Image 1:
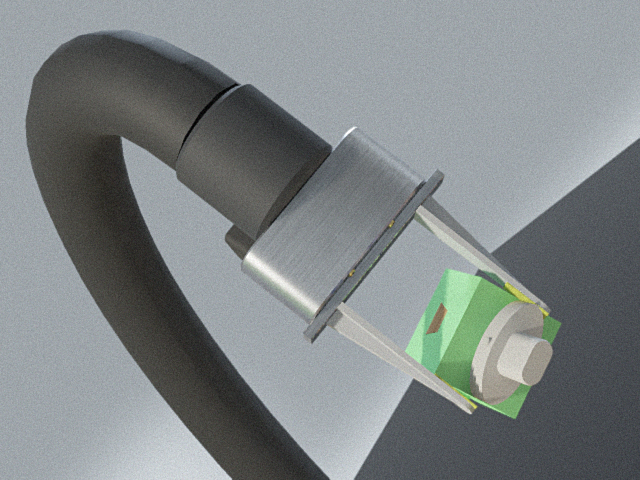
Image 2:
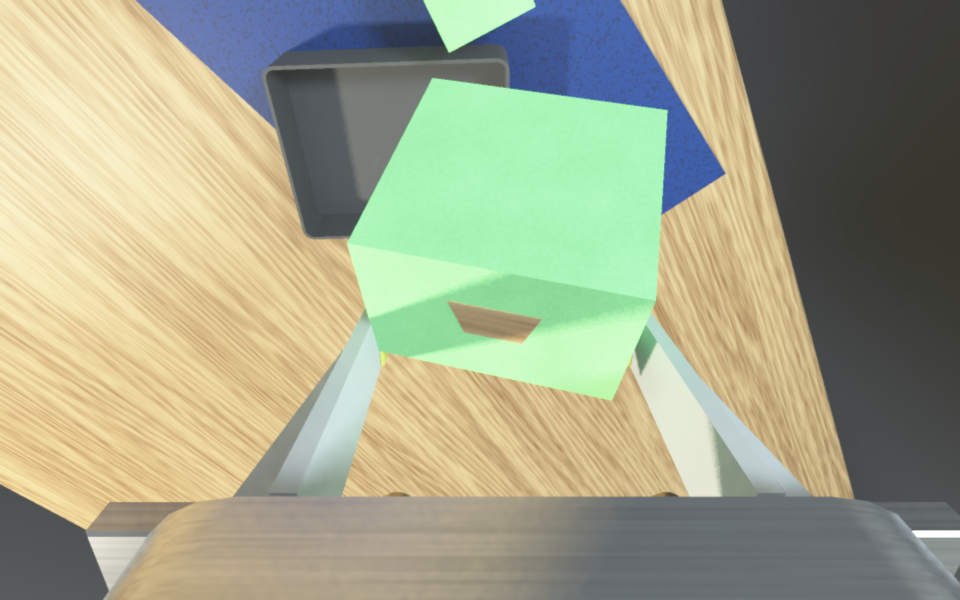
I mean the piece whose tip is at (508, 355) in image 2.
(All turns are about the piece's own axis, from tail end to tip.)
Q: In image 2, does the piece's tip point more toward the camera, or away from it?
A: away
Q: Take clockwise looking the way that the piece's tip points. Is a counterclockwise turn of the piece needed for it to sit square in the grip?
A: yes
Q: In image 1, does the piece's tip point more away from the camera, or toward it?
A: toward
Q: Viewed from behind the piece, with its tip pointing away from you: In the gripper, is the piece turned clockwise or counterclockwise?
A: clockwise
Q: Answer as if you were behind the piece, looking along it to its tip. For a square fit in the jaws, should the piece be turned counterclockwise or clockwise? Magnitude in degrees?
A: counterclockwise, 14°
